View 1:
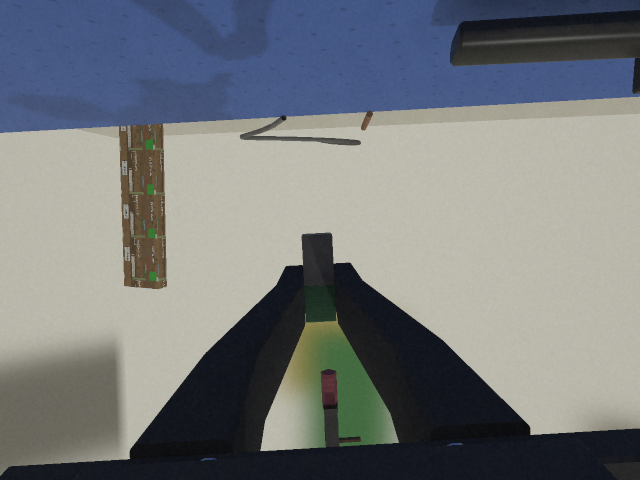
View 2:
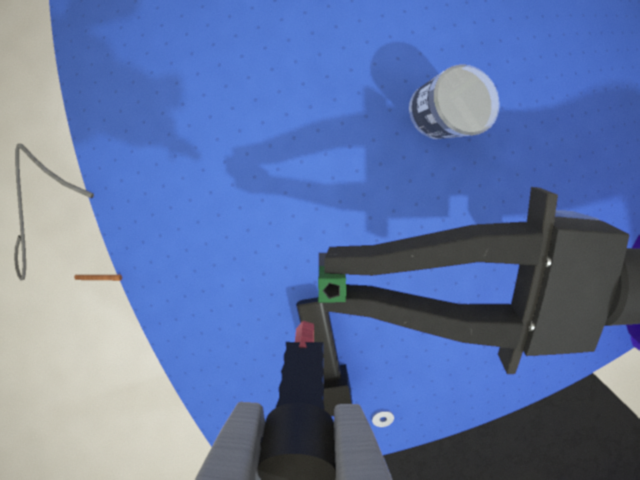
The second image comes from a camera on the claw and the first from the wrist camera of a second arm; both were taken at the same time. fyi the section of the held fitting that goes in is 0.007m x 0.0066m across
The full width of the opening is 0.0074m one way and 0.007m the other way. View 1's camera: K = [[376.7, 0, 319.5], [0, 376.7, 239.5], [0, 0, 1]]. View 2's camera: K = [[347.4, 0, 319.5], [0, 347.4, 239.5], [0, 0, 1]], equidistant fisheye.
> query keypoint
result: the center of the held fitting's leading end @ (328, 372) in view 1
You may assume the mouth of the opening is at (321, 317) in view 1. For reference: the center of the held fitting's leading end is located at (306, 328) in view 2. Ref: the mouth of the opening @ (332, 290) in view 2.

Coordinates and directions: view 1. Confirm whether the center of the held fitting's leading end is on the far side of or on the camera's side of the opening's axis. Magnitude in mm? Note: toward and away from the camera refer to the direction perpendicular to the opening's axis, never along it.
far side, 11 mm

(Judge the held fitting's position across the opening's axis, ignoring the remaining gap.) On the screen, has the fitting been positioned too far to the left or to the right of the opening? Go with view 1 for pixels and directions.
It has been positioned too far to the right.

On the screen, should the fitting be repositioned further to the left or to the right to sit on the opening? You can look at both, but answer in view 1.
It should be repositioned further to the left.

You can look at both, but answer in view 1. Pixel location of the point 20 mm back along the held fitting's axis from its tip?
(330, 415)

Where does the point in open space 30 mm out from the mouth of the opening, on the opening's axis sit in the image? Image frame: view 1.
(324, 388)

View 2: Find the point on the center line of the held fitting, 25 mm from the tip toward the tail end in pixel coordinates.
(303, 370)

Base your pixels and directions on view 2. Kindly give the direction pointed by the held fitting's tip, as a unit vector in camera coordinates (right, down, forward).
[0.00, -0.30, 0.95]

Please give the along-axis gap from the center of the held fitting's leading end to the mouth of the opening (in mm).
28 mm

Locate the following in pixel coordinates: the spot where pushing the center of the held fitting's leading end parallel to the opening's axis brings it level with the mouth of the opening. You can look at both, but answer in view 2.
(308, 295)

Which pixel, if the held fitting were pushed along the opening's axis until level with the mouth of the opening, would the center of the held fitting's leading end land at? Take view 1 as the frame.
(325, 310)
